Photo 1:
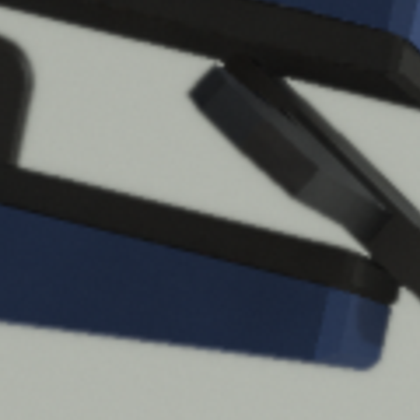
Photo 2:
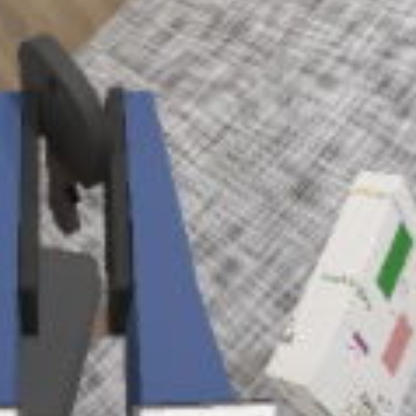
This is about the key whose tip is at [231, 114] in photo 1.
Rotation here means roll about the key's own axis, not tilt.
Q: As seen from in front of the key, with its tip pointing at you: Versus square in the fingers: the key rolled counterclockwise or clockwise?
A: Clockwise
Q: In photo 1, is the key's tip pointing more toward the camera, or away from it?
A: Toward
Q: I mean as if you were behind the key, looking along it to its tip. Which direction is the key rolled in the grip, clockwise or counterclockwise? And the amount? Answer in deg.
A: 31 degrees counterclockwise
